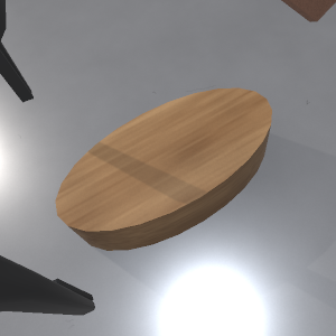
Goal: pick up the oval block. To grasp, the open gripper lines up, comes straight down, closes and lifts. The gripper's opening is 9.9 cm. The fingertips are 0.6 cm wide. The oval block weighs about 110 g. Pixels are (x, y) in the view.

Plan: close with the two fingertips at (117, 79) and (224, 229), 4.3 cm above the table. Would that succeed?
No.
